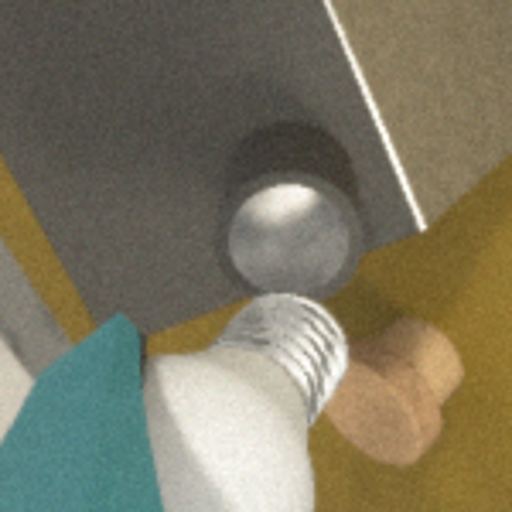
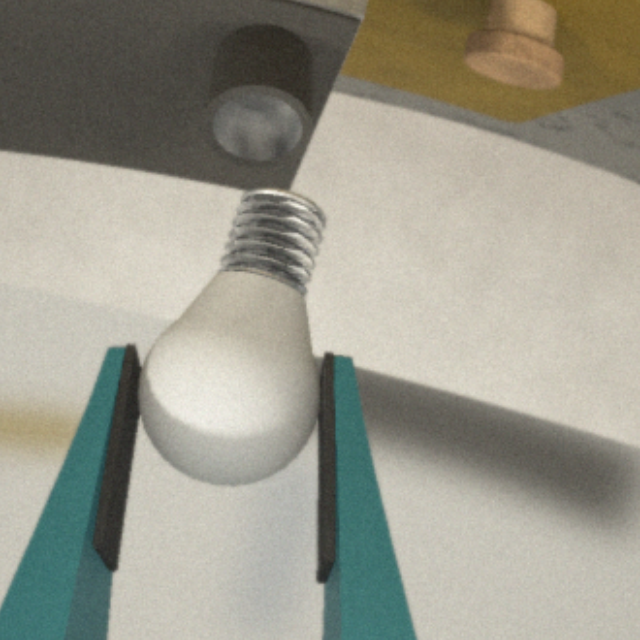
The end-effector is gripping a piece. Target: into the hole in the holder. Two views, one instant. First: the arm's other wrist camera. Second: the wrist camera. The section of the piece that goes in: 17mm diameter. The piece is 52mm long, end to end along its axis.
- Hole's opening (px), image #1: (288, 241)
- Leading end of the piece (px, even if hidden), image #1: (292, 344)
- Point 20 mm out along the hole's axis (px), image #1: (287, 303)
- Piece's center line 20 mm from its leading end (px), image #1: (233, 419)
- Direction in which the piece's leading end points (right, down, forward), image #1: [0.38, -0.49, 0.78]
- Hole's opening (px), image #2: (257, 128)
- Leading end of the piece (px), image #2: (284, 208)
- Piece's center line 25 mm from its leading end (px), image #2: (247, 332)
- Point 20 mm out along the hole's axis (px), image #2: (250, 198)
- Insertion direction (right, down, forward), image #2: [0.07, -0.91, 0.41]
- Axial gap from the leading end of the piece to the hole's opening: 19 mm
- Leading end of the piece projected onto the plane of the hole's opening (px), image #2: (287, 143)
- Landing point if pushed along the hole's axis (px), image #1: (293, 284)

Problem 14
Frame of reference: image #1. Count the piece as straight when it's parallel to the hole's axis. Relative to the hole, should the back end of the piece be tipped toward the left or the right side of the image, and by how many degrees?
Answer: Toward the right side, 21 degrees

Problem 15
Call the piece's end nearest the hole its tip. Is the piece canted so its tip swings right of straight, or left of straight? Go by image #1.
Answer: Right

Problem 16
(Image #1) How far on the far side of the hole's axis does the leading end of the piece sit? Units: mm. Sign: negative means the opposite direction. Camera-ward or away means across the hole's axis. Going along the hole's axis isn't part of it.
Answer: 7

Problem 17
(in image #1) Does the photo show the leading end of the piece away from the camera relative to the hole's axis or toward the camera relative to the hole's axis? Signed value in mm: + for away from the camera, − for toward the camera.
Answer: 7

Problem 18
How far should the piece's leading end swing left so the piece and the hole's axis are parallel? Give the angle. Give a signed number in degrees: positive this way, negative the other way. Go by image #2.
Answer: 11

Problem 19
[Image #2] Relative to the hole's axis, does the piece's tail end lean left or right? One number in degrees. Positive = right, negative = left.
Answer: -11
